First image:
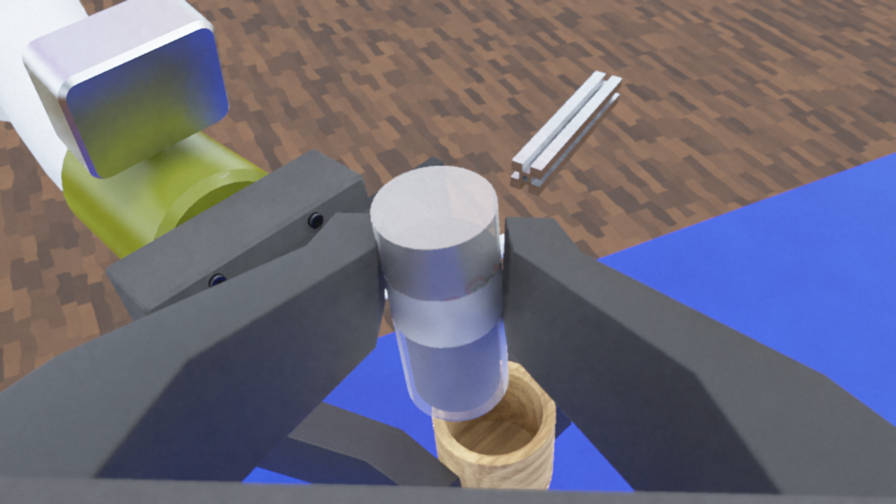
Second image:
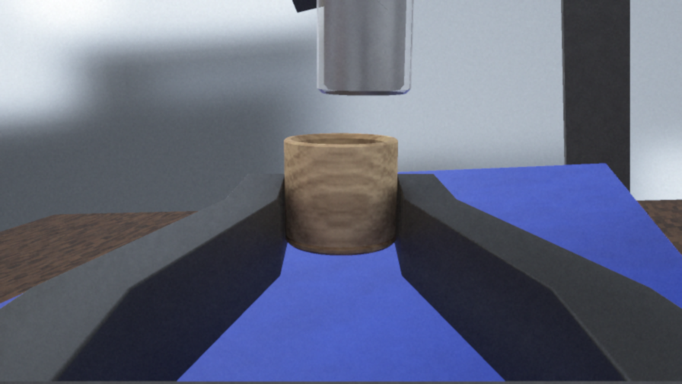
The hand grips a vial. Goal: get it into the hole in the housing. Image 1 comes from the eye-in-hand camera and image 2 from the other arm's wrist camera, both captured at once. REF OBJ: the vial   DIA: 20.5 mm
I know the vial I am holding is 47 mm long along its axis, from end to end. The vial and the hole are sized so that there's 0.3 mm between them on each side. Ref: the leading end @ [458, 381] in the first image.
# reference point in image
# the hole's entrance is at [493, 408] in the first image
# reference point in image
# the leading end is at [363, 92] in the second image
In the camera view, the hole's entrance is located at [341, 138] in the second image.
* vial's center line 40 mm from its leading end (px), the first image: [438, 236]
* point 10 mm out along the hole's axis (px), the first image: [491, 380]
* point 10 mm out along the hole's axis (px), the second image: [341, 94]
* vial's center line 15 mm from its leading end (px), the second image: [364, 21]
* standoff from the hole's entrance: 10.5 mm
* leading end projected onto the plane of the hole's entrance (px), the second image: [363, 140]
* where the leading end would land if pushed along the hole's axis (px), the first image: [461, 410]
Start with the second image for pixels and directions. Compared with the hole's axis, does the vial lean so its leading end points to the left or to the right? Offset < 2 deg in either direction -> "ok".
ok
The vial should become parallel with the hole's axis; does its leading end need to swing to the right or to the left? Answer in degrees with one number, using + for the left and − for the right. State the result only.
-0.2
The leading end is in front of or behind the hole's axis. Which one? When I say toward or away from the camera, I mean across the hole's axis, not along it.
in front
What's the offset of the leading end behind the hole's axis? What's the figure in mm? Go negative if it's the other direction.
-4.6
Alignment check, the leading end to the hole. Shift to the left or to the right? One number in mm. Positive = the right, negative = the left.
-5.1
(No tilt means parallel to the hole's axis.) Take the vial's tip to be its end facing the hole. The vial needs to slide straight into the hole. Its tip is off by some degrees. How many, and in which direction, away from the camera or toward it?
1.8 degrees, away from the camera.
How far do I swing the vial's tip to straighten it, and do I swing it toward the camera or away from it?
1.8°, toward the camera
